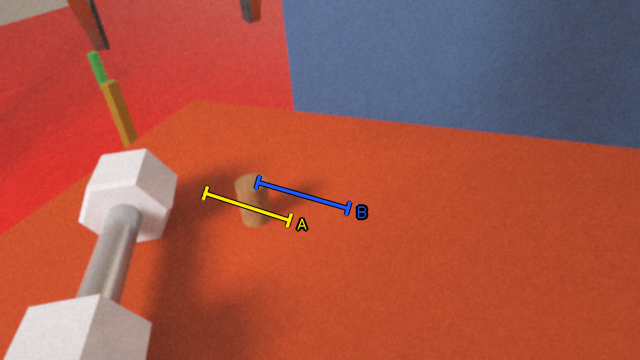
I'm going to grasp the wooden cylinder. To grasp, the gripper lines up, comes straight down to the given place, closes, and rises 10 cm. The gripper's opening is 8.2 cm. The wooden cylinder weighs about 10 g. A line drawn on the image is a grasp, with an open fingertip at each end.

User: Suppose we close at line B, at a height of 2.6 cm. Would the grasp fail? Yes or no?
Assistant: Yes
